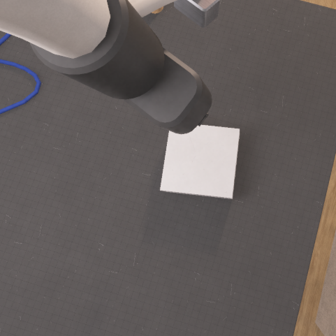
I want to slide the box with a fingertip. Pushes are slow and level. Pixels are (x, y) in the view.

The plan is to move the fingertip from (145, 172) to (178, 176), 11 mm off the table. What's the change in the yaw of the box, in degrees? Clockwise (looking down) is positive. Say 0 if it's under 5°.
-19
